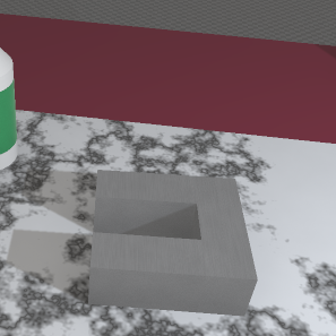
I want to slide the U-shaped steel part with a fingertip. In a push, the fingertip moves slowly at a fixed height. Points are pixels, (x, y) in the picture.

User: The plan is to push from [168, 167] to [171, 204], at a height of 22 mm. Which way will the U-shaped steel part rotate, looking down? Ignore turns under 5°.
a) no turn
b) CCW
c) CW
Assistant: a
